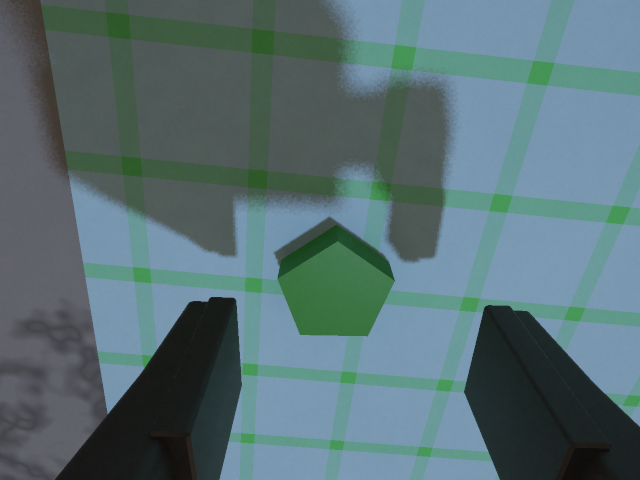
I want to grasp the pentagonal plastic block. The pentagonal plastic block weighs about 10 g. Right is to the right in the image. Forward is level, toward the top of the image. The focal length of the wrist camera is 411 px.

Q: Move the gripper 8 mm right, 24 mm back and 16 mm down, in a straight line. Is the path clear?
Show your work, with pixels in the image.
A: Path of the gripper's tip: [356, 347] to [376, 377]
Height above the table: 48 mm to 32 mm
Nothing is in the way.
Answer: Yes

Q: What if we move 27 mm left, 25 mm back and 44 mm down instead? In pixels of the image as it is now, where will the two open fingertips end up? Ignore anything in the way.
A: [191, 317] and [343, 321]

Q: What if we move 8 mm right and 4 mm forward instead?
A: [271, 331] and [508, 338]

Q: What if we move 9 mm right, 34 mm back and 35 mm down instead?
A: [293, 356] and [450, 361]

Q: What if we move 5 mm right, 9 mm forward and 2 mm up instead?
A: [257, 316] and [505, 323]

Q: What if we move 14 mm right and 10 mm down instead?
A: [303, 319] and [517, 325]

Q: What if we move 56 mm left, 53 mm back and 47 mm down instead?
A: [130, 372] and [268, 376]
